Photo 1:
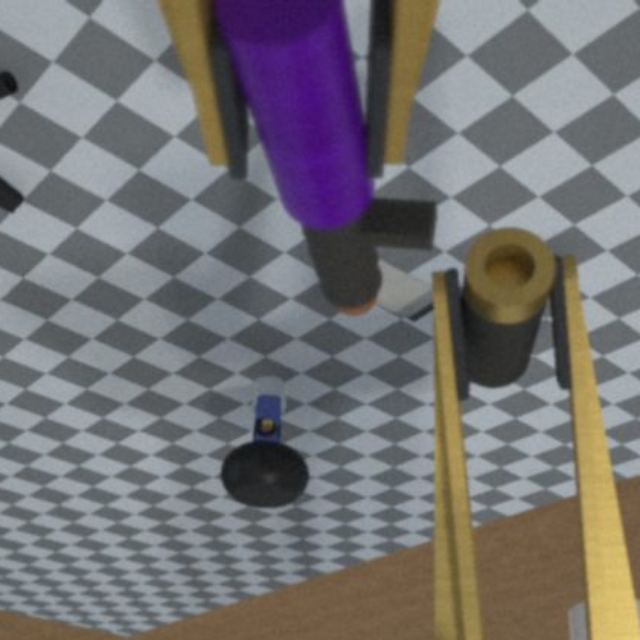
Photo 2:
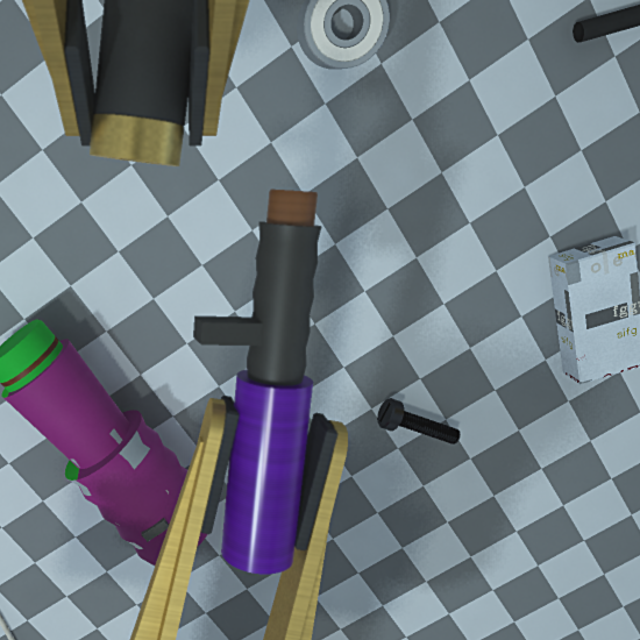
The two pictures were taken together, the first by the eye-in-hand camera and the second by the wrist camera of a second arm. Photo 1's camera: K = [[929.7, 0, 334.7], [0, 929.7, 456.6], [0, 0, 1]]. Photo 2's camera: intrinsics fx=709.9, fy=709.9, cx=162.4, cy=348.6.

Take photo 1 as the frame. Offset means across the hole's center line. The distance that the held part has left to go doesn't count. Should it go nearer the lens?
No

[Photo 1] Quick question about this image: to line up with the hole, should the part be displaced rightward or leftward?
It should be displaced rightward.

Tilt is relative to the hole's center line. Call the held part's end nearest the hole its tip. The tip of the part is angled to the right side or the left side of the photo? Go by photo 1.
It is angled to the right side.

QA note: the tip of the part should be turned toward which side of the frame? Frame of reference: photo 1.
Left
